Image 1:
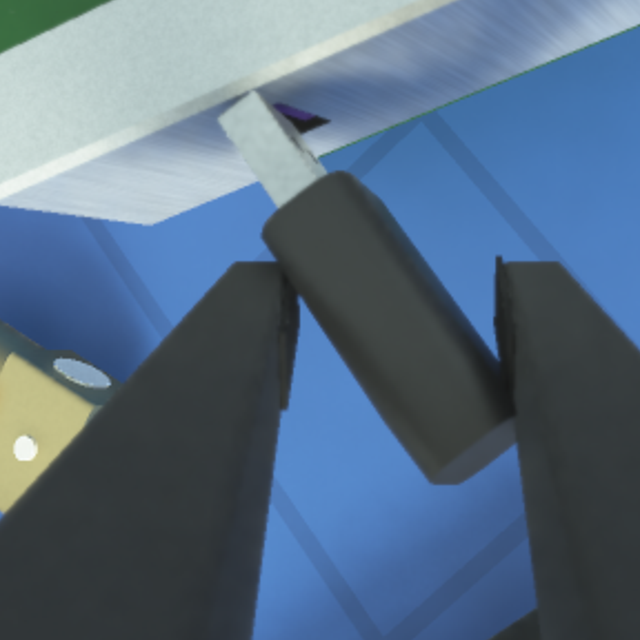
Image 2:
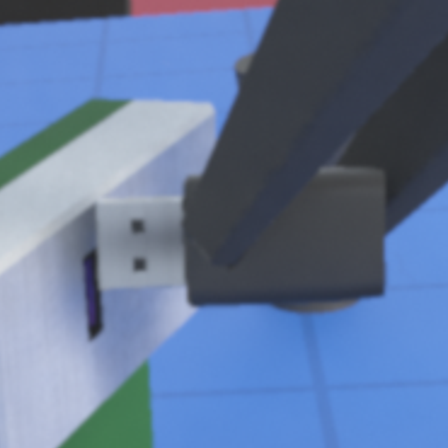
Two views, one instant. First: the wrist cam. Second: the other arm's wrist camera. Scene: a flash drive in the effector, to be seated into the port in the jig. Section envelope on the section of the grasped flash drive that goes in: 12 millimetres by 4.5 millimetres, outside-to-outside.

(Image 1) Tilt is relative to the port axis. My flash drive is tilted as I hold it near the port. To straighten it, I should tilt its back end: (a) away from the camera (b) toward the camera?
a
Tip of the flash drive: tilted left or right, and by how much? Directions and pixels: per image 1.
Left by 18°
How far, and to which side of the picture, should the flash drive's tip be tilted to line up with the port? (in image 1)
18° to the right
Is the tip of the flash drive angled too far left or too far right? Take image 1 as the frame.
Too far left
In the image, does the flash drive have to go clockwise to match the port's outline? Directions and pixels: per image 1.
No.
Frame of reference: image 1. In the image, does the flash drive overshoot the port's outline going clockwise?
Yes.
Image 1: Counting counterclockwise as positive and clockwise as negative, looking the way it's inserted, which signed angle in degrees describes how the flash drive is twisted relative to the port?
-11°
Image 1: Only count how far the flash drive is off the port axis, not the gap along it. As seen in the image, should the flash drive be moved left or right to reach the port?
Right
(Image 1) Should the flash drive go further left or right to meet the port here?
right
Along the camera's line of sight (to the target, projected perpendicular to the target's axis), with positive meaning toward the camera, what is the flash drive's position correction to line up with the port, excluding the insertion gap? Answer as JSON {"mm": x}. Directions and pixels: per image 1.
{"mm": -6.8}
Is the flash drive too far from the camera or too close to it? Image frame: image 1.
Too close to the camera, by 6.8 mm.
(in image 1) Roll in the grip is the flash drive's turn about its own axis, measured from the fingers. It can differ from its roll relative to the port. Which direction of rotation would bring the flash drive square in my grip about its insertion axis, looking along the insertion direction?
Clockwise
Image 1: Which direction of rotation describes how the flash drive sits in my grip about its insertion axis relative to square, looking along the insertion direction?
Counterclockwise
